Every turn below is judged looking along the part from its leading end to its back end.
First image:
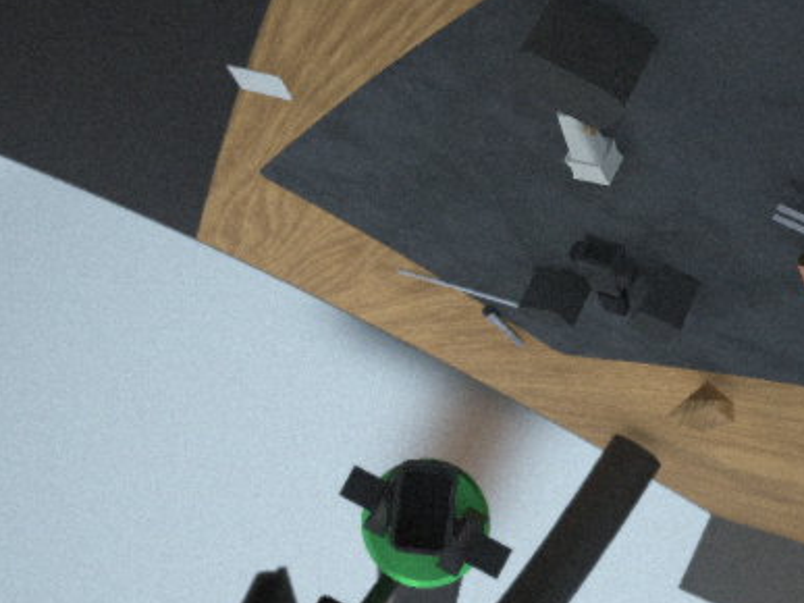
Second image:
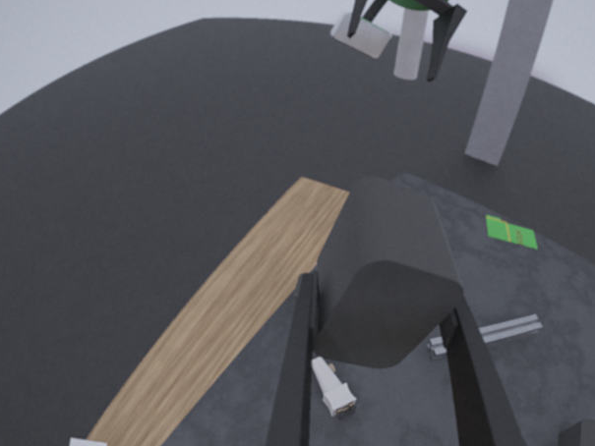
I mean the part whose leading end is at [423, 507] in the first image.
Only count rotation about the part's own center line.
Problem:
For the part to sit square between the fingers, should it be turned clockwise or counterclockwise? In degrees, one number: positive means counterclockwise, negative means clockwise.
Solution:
-21.6

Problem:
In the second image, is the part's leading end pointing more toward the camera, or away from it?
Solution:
Away
